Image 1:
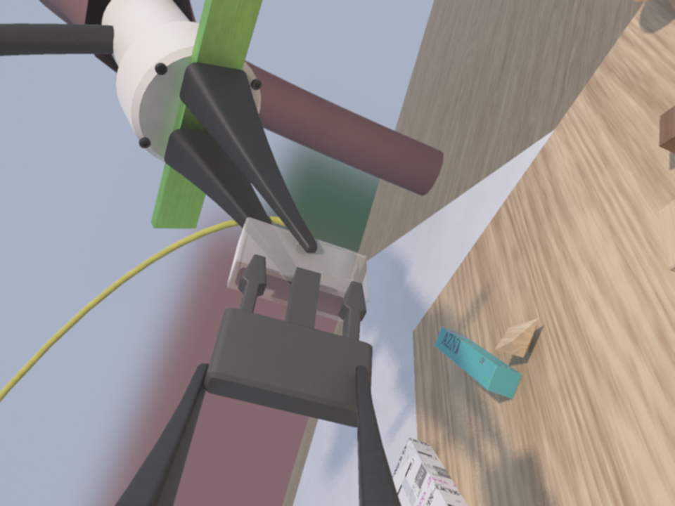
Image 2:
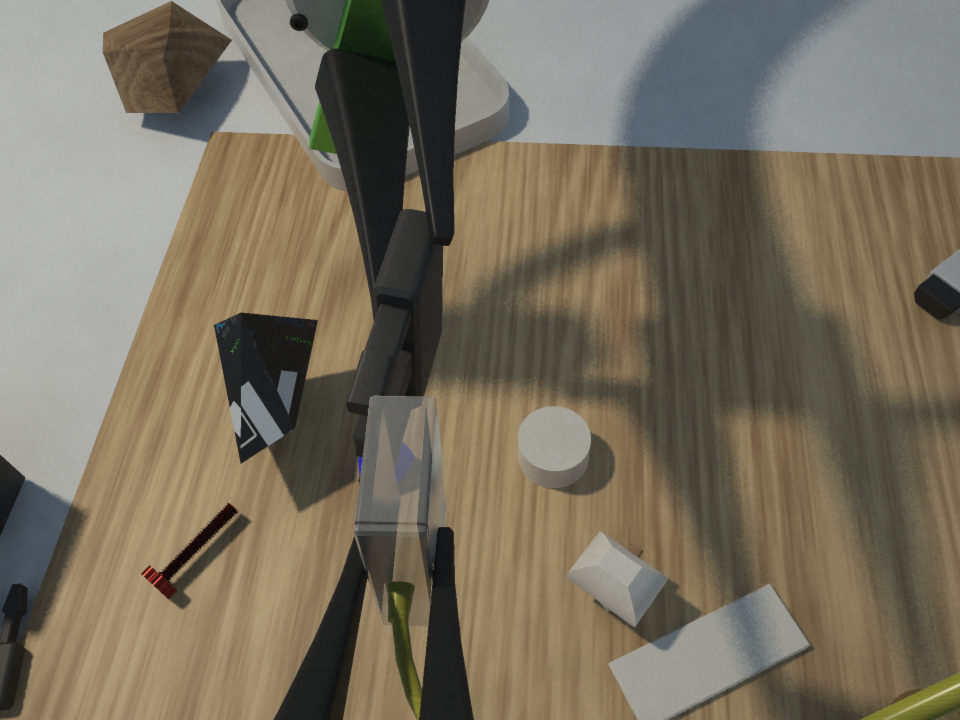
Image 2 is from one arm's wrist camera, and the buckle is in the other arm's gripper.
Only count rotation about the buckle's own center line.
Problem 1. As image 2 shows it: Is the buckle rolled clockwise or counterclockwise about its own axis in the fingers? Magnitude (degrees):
17 degrees counterclockwise
